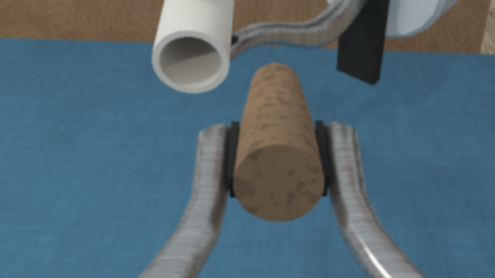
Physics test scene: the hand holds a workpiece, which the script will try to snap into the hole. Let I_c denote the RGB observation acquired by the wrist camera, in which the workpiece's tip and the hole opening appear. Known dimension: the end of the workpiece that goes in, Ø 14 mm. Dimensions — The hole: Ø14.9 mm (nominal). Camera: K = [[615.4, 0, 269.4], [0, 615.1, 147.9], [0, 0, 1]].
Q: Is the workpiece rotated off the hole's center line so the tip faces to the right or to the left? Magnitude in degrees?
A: right, 1°
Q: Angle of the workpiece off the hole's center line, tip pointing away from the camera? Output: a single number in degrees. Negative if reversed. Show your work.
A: If it were straight, the workpiece would be seen about 38° from end-on
It's seen about 23° from end-on
Its tail end leans 38 - 23 = 15° nearer to the camera, so its tip points further from the camera
Answer: 15
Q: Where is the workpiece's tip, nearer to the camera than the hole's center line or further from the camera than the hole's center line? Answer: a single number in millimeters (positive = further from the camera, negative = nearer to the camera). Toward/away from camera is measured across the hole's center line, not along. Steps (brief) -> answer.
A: Tip at (275, 85), hole at (190, 63)
Gap along the axis ≈ 11.5 mm
Pushed straight in, it lands at (275, 55)
Its miss has a component of 13.9 px nearer to the camera
Scale that way ≈ 3.46 px/mm
Offset = 13.9 / 3.46 = 4.0 mm
Answer: -4.0
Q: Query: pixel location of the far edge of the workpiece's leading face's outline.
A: (272, 107)
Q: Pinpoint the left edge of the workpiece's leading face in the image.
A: (251, 83)
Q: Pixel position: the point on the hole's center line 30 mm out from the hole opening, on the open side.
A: (177, 150)
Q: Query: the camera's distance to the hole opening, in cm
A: 14.9 cm
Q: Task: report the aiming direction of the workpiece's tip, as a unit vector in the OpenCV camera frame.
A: [0.00, -0.48, 0.88]
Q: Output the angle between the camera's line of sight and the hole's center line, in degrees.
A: 37°
